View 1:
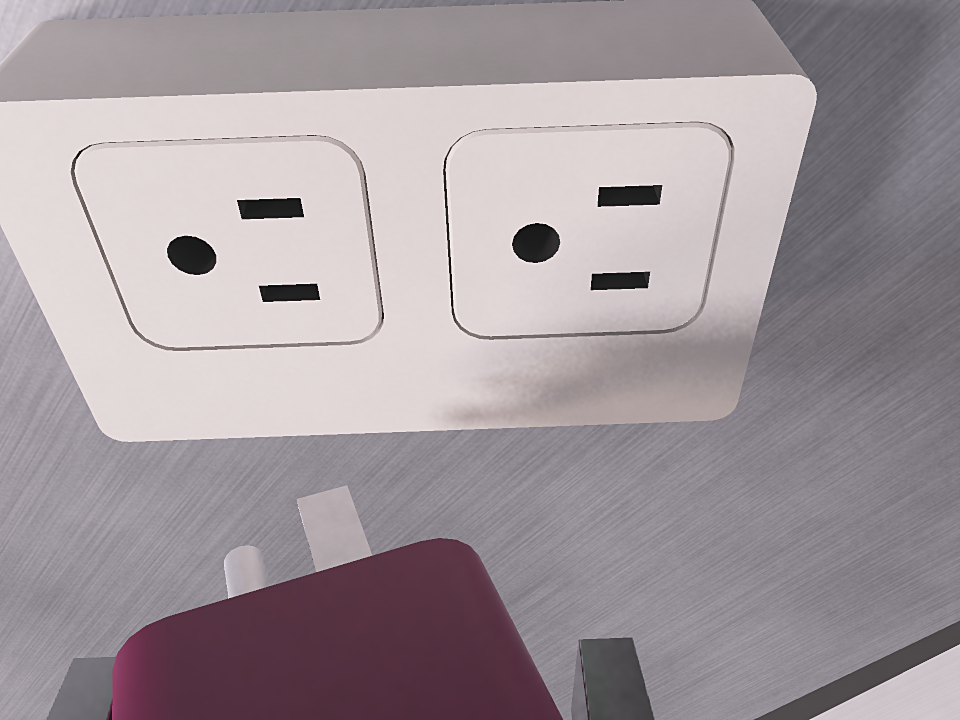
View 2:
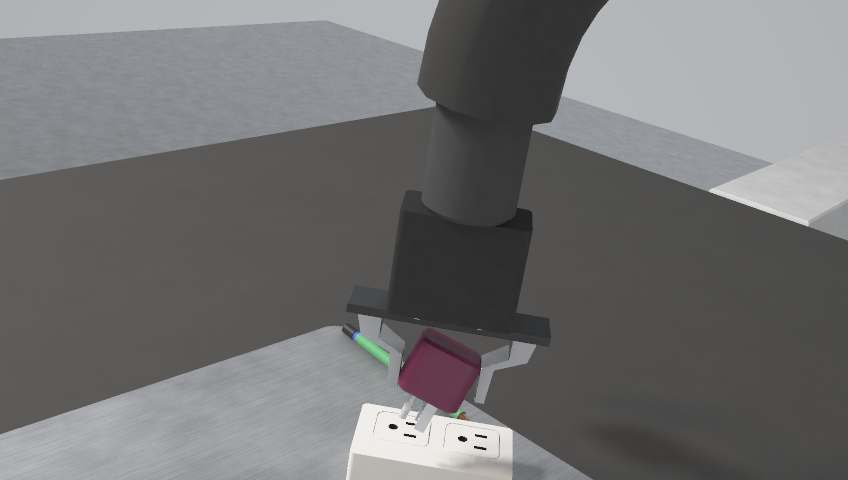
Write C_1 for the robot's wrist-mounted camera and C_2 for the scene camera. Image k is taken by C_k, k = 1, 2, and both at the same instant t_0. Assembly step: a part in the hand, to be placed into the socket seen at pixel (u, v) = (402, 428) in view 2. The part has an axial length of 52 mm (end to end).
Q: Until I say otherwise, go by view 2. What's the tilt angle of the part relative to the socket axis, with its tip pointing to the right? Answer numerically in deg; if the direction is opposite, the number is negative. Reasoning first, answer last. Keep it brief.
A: Tip at (410, 422)
50 mm back along its center line: (452, 348)
If it were straight, that would be at (423, 345)
The difference has a component of 29.3 px to the right
At about 1.8 px/mm, that's 29.3 / 1.8 = 16.3 mm
Its rear end leans asin(16.3 / 50) = 19° that way, so its tip points to the left
Final answer: -19

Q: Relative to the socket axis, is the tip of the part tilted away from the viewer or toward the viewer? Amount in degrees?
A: toward, 11°

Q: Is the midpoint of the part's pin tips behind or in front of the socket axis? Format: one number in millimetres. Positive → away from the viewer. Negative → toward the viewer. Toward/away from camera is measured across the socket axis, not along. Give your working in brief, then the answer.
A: View 2: tip at (410, 422), socket at (402, 428)
View 1: tip at (290, 544), socket at (239, 254)
Let g be the gap along the axis, d the offset away from view 2's camera, and s the offset to the right in view 2
s ≈ 4.1 mm
In view 2 it looks 4.1 mm out along the axis: 0.84 g + 0.55 d = 4.1
In view 1 it looks 32.9 mm out along the axis: 0.61 g - 0.71 d - 0.35 s = 32.9
Solving: g = 23.4 mm, d = -28.3 mm
Final answer: -28.3
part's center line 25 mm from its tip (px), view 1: (329, 704)
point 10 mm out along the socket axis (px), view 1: (223, 304)
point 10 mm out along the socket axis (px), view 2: (404, 414)
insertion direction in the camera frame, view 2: [-0.14, 0.91, 0.38]
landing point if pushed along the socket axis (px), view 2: (405, 456)
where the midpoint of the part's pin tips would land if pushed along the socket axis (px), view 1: (312, 410)
